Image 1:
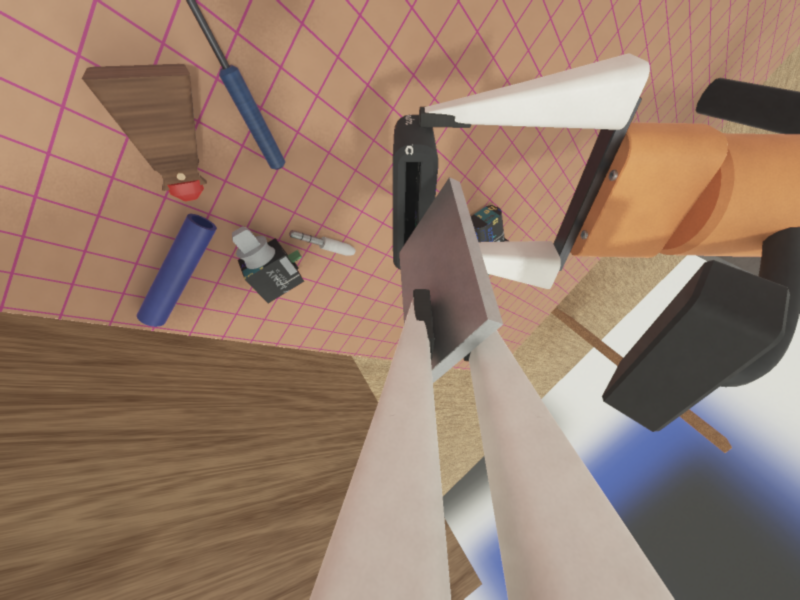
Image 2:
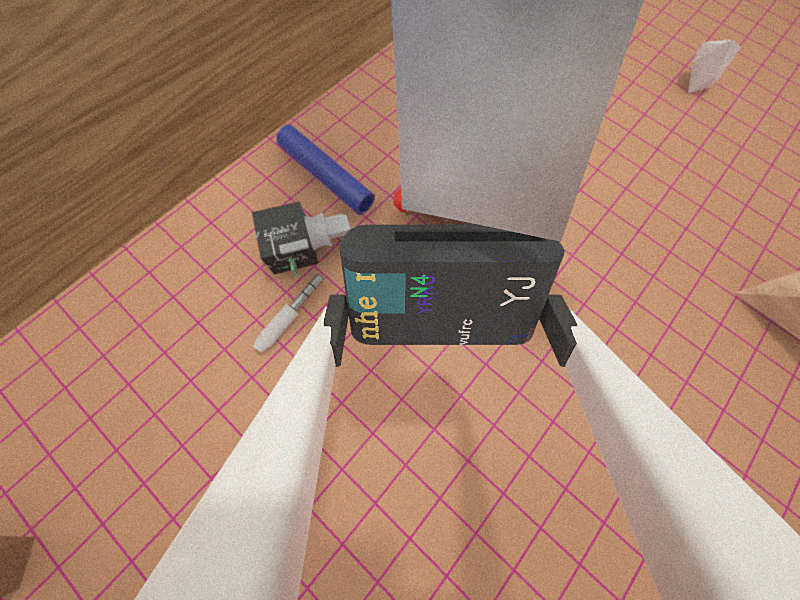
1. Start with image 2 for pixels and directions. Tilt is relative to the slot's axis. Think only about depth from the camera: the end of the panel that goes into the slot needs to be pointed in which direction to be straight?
Toward the camera
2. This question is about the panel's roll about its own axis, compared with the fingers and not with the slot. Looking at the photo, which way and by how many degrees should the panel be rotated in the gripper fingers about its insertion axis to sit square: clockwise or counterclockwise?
counterclockwise, 26°
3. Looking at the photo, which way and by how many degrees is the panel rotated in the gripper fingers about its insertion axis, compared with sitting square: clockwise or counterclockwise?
clockwise, 26°
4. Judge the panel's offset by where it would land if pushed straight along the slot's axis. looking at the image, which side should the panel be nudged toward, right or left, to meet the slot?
left
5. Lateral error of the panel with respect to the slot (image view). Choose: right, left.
Right
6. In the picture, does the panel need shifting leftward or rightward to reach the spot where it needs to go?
It needs shifting leftward.
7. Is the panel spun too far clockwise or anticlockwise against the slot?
clockwise
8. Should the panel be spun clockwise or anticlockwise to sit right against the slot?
anticlockwise
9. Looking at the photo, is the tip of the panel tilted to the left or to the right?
To the right.
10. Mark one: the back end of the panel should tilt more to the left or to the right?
right
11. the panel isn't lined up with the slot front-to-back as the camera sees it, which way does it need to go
back, away from the camera
